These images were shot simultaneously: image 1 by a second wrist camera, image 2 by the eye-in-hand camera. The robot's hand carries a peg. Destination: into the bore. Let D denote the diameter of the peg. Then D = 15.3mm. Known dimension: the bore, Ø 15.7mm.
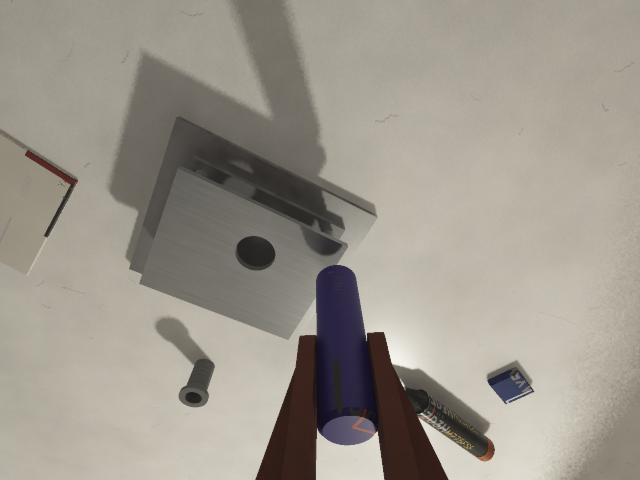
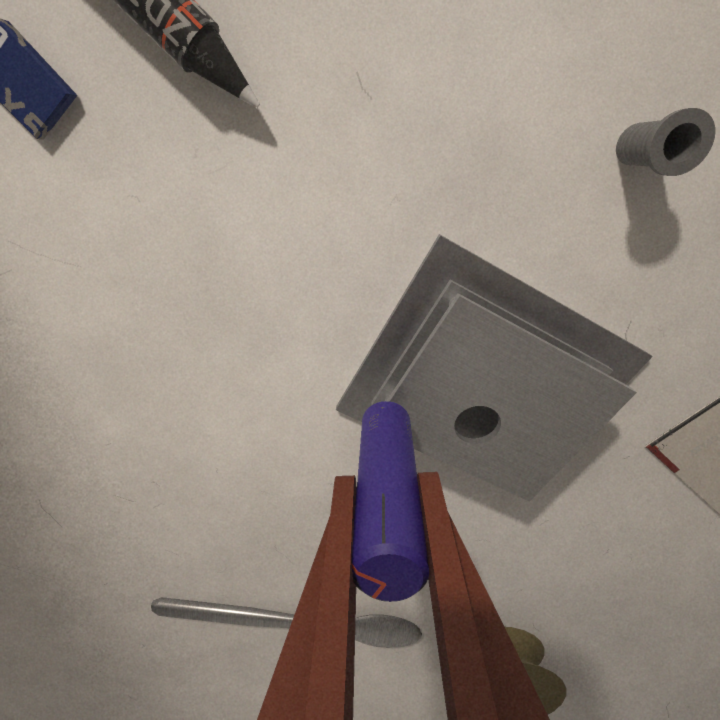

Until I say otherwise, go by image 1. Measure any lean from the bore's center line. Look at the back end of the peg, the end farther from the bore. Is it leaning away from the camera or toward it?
Away
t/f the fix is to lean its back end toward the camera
true
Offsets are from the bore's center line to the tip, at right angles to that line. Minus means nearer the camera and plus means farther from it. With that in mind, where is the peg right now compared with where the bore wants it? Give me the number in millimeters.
+2.7 mm
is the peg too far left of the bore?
no
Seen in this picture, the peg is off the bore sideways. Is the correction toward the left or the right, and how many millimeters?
Toward the left, 32.0 mm
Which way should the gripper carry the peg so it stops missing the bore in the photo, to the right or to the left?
It should carry it to the left.
